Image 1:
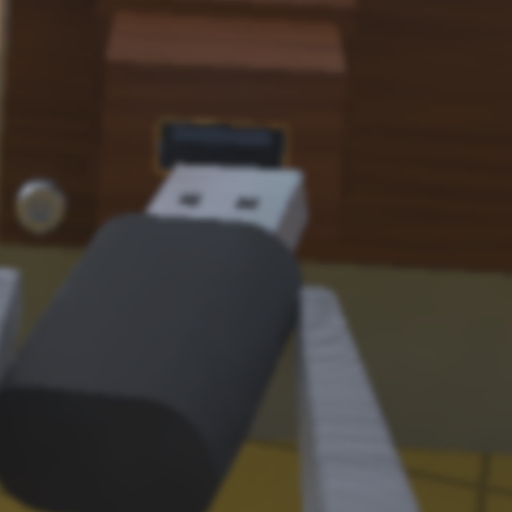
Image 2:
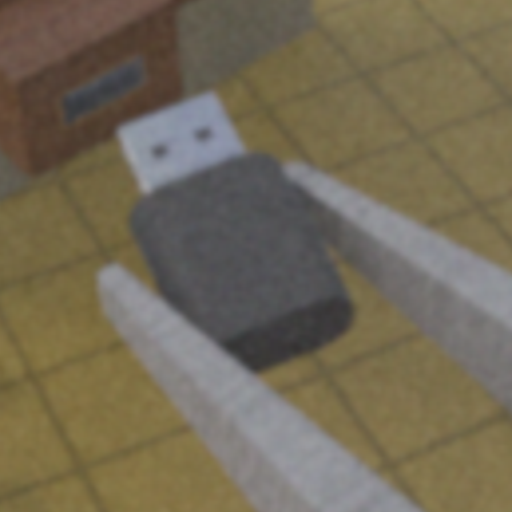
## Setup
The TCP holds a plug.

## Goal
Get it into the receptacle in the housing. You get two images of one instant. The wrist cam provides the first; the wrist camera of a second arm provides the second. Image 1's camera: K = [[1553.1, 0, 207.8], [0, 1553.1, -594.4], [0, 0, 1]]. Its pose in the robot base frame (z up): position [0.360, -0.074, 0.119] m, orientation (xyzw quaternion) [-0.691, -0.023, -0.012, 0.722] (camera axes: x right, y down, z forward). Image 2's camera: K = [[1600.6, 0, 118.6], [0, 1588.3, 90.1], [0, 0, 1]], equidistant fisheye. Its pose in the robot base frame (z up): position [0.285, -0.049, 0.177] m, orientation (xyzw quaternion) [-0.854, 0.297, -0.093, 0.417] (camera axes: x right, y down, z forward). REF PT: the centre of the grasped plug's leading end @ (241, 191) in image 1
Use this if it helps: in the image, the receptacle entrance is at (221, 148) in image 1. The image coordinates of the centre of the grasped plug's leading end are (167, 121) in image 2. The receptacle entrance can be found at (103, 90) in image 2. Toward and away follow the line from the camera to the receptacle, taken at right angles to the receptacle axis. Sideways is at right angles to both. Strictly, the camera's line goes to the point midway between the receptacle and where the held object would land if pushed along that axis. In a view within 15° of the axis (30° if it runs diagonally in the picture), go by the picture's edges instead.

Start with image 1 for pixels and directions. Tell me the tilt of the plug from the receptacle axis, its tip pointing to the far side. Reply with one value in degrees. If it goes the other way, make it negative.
-6
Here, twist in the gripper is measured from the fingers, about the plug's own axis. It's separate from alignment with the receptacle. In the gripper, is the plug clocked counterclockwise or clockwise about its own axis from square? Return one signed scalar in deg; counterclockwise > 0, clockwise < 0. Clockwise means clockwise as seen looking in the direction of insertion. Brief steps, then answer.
Across its tip, its midline runs from (179, 187) to (305, 195)
Square in the fingers, that would run from (178, 176) to (305, 207)
So it's rolled about 10° counterclockwise
Answer: 10
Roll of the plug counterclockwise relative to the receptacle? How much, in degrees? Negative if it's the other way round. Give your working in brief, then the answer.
Across its tip, its midline runs from (179, 187) to (305, 195)
Matched to the receptacle, that would run from (178, 177) to (306, 205)
So it's rolled about 9° counterclockwise
Answer: 9
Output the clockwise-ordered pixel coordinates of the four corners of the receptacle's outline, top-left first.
(159, 120), (285, 127), (283, 177), (157, 170)
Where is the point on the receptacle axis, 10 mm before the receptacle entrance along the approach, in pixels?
(221, 196)
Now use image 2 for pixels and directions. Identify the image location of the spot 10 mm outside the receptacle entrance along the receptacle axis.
(153, 130)
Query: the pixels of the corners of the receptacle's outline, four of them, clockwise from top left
(60, 97), (142, 54), (145, 84), (64, 127)
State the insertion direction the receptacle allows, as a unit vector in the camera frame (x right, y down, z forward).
[-0.58, -0.48, 0.66]
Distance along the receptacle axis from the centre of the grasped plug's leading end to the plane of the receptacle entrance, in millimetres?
10.6 mm
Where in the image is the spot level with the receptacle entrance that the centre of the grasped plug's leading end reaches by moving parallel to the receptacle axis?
(114, 78)
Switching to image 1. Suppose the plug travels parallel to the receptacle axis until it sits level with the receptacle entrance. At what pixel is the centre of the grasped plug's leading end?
(240, 141)
